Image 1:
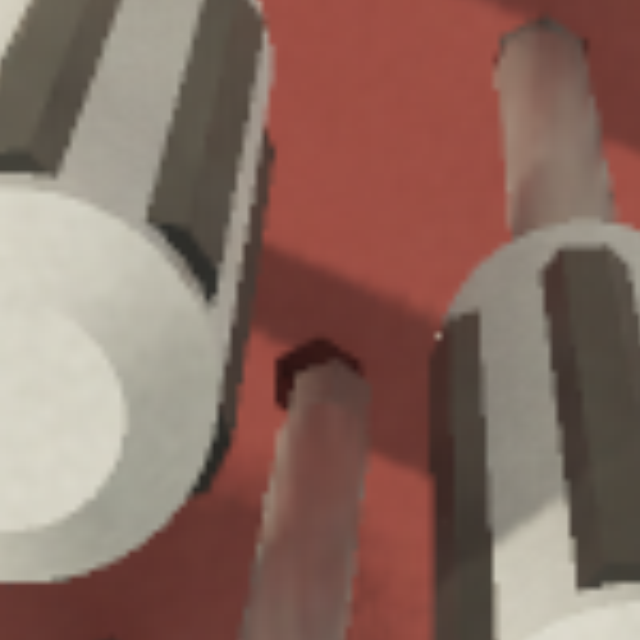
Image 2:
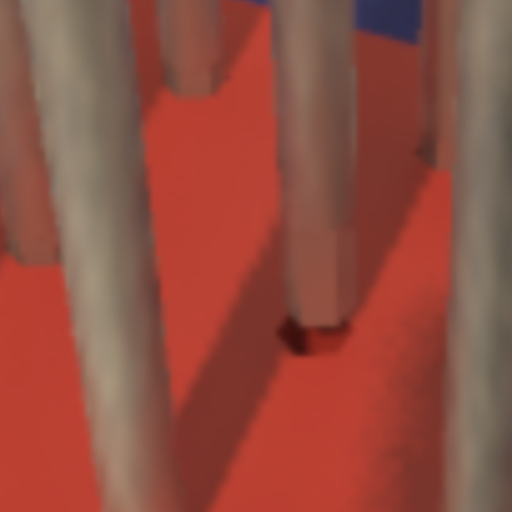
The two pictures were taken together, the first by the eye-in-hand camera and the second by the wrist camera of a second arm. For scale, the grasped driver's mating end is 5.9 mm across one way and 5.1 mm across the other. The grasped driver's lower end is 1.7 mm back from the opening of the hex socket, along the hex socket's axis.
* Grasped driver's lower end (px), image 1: [330, 399]
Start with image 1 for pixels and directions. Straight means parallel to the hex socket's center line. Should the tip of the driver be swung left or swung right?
It should be swung left.
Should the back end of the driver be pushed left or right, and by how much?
Right, 2°
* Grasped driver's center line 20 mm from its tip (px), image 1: [315, 497]
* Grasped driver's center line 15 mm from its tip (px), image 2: [316, 154]
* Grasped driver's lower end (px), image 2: [319, 307]
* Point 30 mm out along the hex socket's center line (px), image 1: [305, 535]
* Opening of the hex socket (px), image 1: [317, 383]
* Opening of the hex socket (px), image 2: [314, 331]
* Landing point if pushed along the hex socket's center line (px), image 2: [320, 323]
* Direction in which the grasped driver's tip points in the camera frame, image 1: [0.10, -0.33, 0.94]
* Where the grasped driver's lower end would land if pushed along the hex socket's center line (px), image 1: [331, 391]
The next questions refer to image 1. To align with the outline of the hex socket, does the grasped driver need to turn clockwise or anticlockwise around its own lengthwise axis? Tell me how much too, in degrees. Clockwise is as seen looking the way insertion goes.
5 degrees anticlockwise
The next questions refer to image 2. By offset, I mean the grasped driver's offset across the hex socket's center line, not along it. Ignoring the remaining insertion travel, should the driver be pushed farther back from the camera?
No.
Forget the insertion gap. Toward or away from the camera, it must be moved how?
Toward the camera
